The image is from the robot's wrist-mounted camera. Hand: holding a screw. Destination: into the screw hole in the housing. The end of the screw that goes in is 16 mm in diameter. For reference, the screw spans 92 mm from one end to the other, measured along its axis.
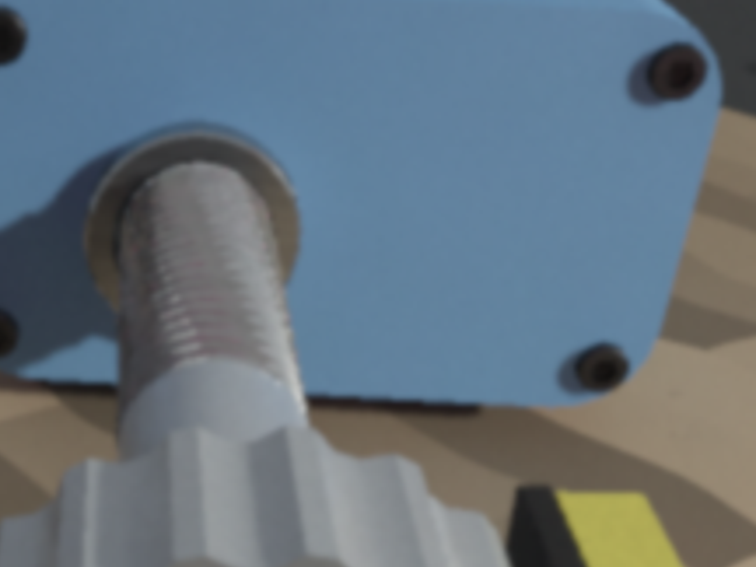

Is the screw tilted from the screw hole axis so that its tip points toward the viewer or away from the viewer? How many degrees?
1.0 degrees toward
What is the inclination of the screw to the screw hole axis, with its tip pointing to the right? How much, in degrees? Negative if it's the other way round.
-0.1
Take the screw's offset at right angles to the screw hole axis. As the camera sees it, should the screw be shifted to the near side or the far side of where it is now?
the far side
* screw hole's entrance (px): (192, 241)
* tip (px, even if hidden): (195, 233)
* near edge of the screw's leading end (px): (190, 166)
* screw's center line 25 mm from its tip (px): (204, 336)
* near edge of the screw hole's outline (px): (186, 161)
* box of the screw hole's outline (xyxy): [111, 161, 274, 317]
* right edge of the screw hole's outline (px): (274, 233)
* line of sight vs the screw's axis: 21.5 degrees
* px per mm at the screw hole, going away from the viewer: 9.0
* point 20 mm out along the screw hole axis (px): (198, 317)
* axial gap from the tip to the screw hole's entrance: 0.002 m
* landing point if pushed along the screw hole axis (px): (194, 227)
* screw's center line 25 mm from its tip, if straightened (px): (203, 331)
